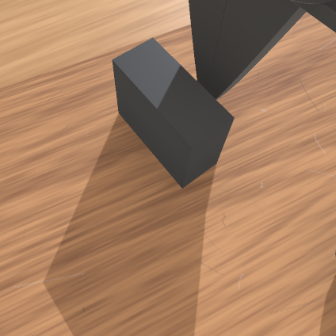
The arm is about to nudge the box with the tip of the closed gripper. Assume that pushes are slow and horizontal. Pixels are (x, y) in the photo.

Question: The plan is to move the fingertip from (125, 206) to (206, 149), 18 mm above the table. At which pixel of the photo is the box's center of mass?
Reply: (167, 115)

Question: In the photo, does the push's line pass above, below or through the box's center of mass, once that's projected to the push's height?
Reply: Below it

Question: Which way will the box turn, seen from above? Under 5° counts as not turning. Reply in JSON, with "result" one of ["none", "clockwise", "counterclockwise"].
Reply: {"result": "counterclockwise"}
